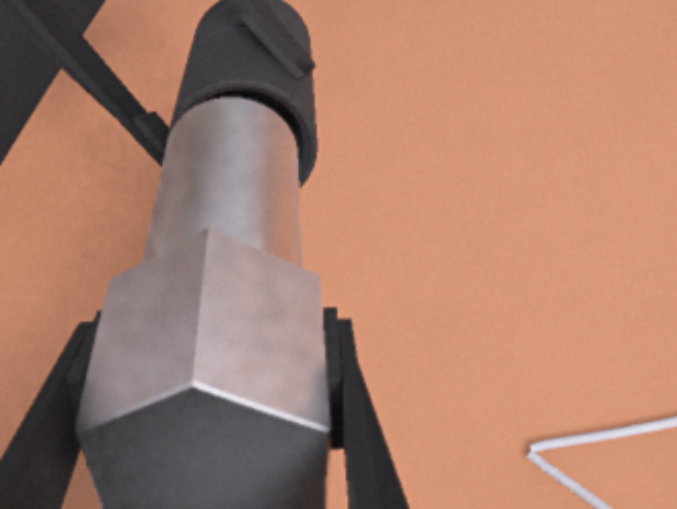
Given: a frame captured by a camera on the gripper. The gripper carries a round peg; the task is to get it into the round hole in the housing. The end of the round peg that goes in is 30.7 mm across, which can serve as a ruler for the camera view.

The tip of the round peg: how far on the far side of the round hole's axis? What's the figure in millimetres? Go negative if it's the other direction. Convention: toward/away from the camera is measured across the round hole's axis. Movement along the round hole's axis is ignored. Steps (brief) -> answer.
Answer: Tip at (232, 152), round hole at (242, 149)
Gap along the axis ≈ 10.5 mm
Pushed straight in, it lands at (234, 130)
Its miss has a component of 17.2 px nearer to the camera
Scale that way ≈ 3.51 px/mm
Offset = 17.2 / 3.51 = 4.9 mm
Answer: -4.9
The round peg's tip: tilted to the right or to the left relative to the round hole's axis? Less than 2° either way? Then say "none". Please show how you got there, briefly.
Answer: Tip at (232, 152)
50 mm back along its center line: (220, 292)
If it were straight, that would be at (217, 290)
The difference has a component of 3.3 px to the right
At about 5.43 px/mm, that's 3.3 / 5.43 = 0.6 mm
Its back end leans asin(0.6 / 50) = 1° that way, so its tip points to the left
Answer: none
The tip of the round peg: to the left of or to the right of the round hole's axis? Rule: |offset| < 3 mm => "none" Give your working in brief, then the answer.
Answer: Tip at (232, 152), round hole at (242, 149)
Gap along the axis ≈ 10.5 mm
Pushed straight in, it lands at (234, 130)
Its miss has a component of 9.2 px to the left
Scale that way ≈ 4.03 px/mm
Offset = 9.2 / 4.03 = 2.3 mm
Answer: none
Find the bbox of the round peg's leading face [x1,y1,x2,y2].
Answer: [174, 101, 289, 200]
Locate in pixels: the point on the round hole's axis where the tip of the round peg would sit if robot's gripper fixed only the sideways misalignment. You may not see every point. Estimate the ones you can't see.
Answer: (239, 171)
